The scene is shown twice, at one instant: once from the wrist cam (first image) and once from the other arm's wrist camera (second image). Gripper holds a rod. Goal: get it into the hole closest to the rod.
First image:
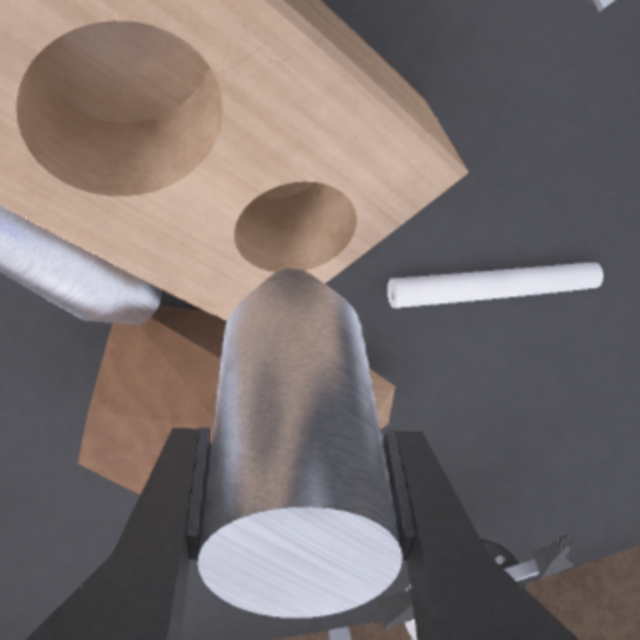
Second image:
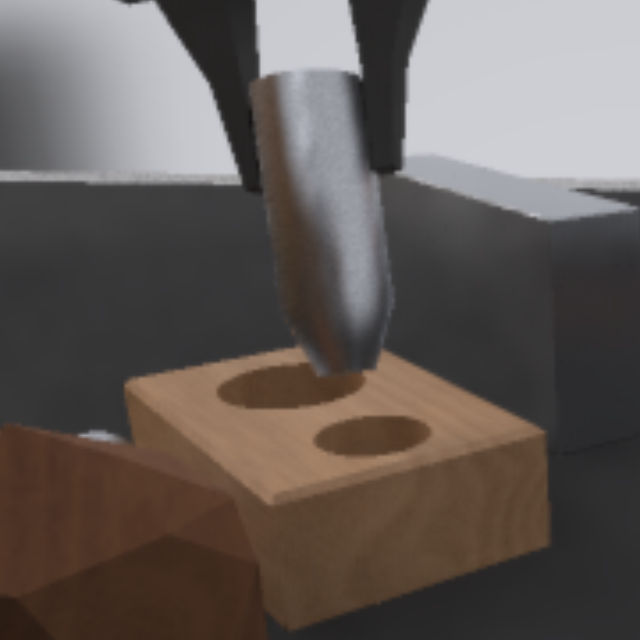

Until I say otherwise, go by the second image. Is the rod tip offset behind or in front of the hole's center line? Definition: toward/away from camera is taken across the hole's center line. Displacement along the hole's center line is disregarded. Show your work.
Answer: The second image: tip at (346, 373), hole at (373, 435)
The first image: tip at (291, 296), hole at (296, 230)
Let g be the gap along the axis, d the offset away from the second image's camera, and s the offset to the right in the second image
s ≈ -4.5 mm
In the second image it looks 14.6 mm out along the axis: 0.94 g + 0.35 d = 14.6
In the first image it looks 12.9 mm out along the axis: 0.7 g - 0.7 d - 0.11 s = 12.9
Solving: g = 16.1 mm, d = -1.6 mm
=> In front

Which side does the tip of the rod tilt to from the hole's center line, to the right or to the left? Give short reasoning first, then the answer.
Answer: Tip at (346, 373)
50 mm back along its center line: (316, 152)
If it were straight, that would be at (323, 149)
The difference has a component of 7.5 px to the left
At about 4.69 px/mm, that's 7.5 / 4.69 = 1.6 mm
Its tail end leans asin(1.6 / 50) = 2° that way, so its tip points to the right
=> Right

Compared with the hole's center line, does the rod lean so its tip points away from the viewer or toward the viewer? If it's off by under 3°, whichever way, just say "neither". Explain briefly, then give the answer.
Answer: If it were straight, the rod would be seen about 73° from end-on
It's seen about 92° from end-on
Its tail end leans 92 - 73 = 19° away from the viewer, so its tip points toward the viewer
=> Toward

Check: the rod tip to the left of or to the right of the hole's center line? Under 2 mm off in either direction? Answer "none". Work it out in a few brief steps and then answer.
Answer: Tip at (346, 373), hole at (373, 435)
Gap along the axis ≈ 16.1 mm
Pushed straight in, it lands at (353, 439)
Its miss has a component of 19.7 px to the left
Scale that way ≈ 4.35 px/mm
Offset = 19.7 / 4.35 = 4.5 mm
=> Left
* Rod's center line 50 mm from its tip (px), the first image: (297, 482)
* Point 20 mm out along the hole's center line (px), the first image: (313, 299)
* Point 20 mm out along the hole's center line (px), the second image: (365, 353)
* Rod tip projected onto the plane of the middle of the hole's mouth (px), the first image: (279, 241)
